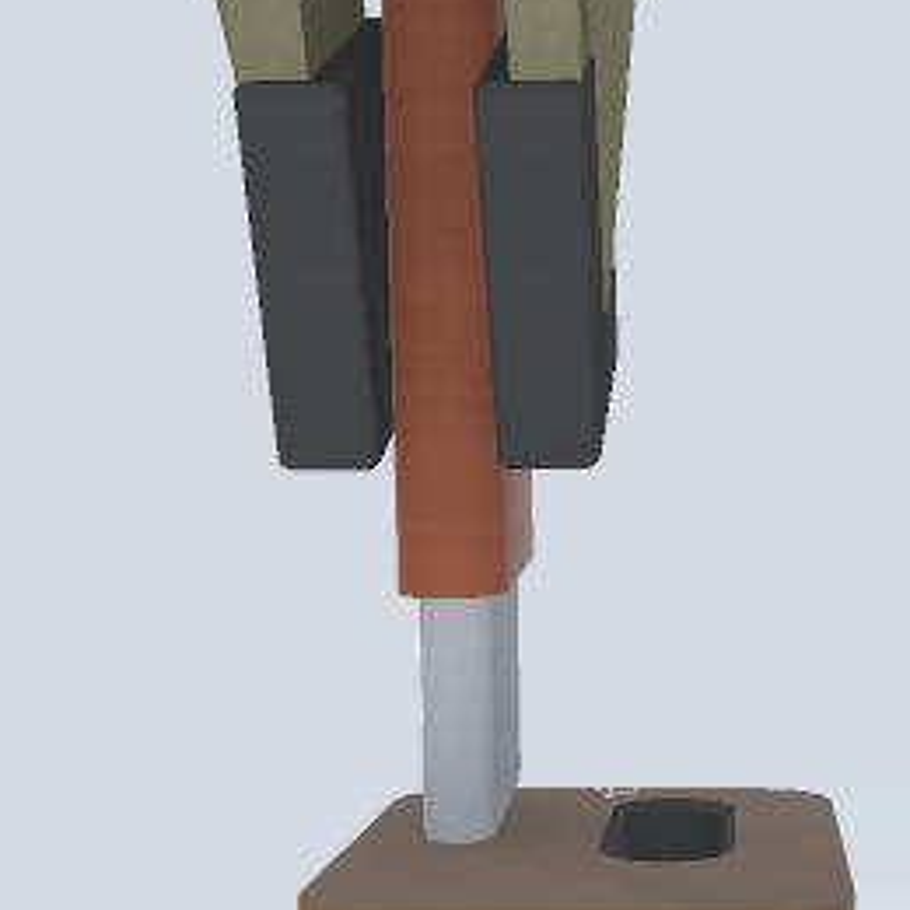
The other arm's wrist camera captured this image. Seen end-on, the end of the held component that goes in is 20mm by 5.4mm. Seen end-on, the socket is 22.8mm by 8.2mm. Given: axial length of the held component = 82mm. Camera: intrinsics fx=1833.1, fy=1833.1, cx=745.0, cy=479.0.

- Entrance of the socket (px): (670, 827)
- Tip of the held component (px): (475, 805)
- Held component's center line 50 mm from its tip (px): (460, 156)
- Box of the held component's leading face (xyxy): [427, 772, 518, 843]
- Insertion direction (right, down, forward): [0.00, 1.00, 0.01]
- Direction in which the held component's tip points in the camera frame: [0.01, 0.99, 0.11]
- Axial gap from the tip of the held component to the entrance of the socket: 0.13 cm
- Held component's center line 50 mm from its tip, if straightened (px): (474, 164)
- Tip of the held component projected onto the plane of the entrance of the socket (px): (475, 822)
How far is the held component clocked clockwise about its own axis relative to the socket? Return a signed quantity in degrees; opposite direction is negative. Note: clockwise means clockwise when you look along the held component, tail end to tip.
0
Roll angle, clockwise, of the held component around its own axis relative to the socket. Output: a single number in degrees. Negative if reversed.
0
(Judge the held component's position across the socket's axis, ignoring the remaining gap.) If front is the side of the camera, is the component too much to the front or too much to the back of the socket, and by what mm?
Too much to the back, 3.5 mm.
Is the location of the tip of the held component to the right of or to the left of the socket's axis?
Left
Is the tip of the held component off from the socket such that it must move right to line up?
Yes
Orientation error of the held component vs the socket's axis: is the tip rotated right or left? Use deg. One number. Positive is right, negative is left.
1
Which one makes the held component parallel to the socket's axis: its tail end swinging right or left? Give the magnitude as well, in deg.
Right, 1 degree
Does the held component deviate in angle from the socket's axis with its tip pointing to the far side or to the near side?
Far side
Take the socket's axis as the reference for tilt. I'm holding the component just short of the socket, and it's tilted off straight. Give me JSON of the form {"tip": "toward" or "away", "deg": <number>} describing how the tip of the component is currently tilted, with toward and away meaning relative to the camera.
{"tip": "away", "deg": 6}
